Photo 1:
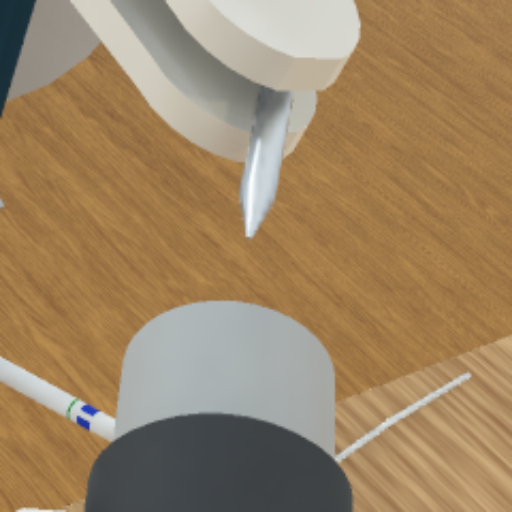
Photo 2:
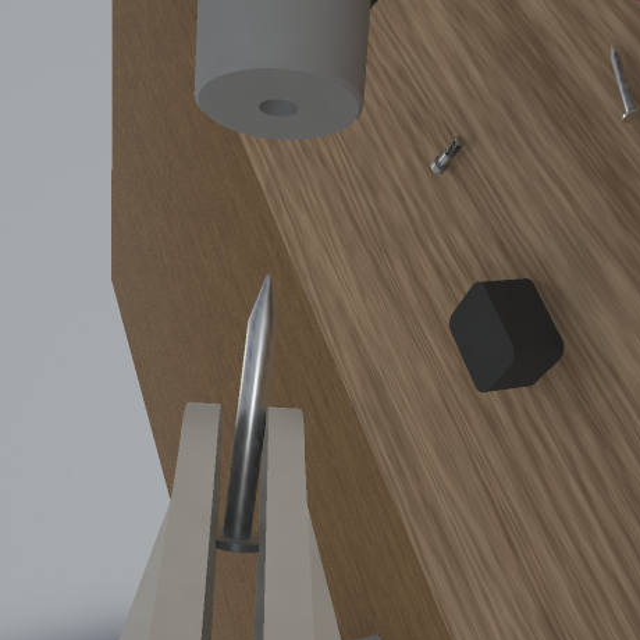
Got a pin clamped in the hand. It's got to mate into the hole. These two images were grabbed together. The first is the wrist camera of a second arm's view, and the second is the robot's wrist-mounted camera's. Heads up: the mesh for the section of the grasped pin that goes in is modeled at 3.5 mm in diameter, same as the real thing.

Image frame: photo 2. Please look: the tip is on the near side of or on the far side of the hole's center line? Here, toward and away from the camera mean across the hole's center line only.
far side

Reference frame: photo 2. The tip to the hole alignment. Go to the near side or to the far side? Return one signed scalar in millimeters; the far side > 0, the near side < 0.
-1

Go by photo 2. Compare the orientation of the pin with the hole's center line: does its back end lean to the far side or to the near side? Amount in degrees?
4° to the far side

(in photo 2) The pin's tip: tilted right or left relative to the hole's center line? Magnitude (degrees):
4° right

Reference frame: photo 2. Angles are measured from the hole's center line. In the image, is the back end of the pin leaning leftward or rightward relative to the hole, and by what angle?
Leftward, 4°

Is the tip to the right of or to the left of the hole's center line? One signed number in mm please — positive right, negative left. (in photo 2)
0

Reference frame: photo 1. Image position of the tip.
[248, 238]

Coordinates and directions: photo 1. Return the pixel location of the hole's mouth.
[229, 377]

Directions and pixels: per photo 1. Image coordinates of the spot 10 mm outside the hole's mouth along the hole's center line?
[235, 291]

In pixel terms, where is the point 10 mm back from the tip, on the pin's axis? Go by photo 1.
[263, 162]

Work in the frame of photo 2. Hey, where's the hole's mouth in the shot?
[278, 108]

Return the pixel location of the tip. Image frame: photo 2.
[269, 274]

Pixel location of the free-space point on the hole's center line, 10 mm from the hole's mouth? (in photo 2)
[273, 206]

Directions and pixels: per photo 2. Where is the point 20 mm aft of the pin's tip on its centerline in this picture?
[247, 449]

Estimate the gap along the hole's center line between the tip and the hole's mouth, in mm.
17

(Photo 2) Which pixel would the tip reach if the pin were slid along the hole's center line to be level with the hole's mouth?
[278, 112]

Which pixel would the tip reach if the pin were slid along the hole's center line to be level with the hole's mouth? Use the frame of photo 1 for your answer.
[240, 382]
